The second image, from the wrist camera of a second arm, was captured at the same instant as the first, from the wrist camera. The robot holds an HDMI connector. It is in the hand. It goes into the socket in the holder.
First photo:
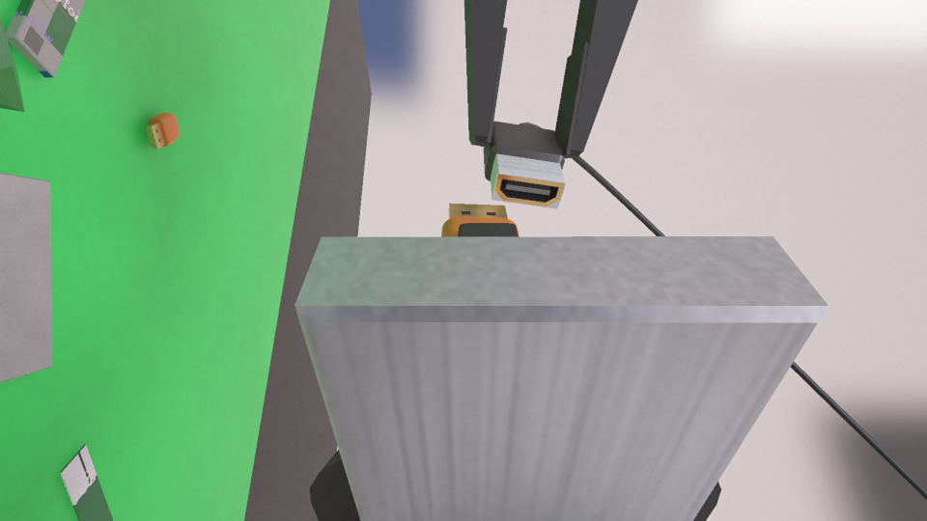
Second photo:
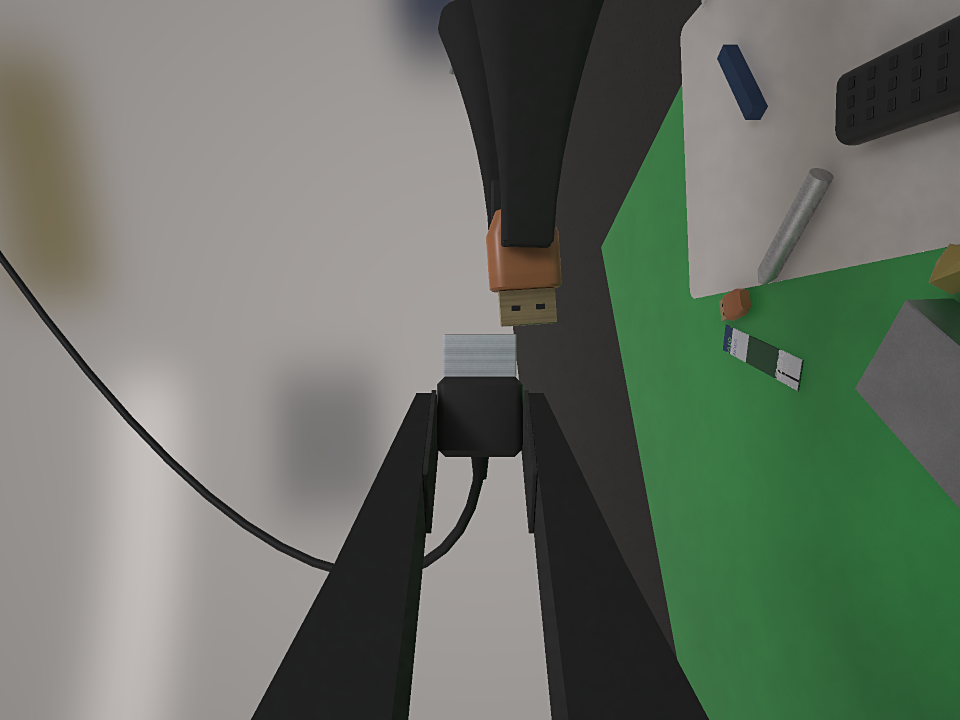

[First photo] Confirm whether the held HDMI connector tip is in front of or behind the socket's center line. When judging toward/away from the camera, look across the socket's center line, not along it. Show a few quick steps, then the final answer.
The first photo: leading end at (476, 211), socket at (528, 191)
The second photo: leading end at (528, 324), socket at (480, 334)
Let g be the gap along the axis, d the offset away from the first photo's camera, and s the offset to the right in the first photo
s ≈ -13.4 mm
In the first photo it looks 2.4 mm out along the axis: 0.53 g + 0.85 d + 0.09 s = 2.4
In the second photo it looks 2.4 mm out along the axis: 1.0 g - 0.01 d = 2.4
Solving: g = 2.4 mm, d = 2.7 mm
Answer: Behind

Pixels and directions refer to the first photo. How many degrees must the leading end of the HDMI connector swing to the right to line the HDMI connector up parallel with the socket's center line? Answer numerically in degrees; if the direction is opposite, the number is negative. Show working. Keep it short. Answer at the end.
Leading end at (476, 211)
10 mm back along its center line: (479, 235)
If it were straight, that would be at (476, 234)
The difference has a component of 2.8 px to the right
At about 4.23 px/mm, that's 2.8 / 4.23 = 0.7 mm
Its tail end leans asin(0.7 / 10) = 4° that way, so its leading end points to the left
Answer: 4

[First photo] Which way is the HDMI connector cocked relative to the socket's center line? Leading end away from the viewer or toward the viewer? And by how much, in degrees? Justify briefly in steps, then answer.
If it were straight, the HDMI connector would be seen about 33° from end-on
It's seen about 35° from end-on
Its tail end leans 35 - 33 = 2° away from the viewer, so its leading end points toward the viewer
Answer: 2° toward

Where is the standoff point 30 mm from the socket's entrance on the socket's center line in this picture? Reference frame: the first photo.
(542, 268)

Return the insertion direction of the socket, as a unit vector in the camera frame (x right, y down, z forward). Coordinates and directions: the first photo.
[0.01, -0.63, 0.78]

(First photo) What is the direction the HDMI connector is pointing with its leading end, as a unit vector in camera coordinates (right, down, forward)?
[-0.06, -0.64, 0.77]

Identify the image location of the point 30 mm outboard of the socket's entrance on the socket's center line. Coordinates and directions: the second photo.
(480, 209)

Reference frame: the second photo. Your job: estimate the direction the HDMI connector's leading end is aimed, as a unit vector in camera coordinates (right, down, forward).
[0.07, 1.00, 0.03]

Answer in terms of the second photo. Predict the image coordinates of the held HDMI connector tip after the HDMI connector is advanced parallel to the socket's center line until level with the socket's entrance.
(528, 334)

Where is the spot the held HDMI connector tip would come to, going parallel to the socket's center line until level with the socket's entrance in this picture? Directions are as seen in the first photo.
(476, 205)
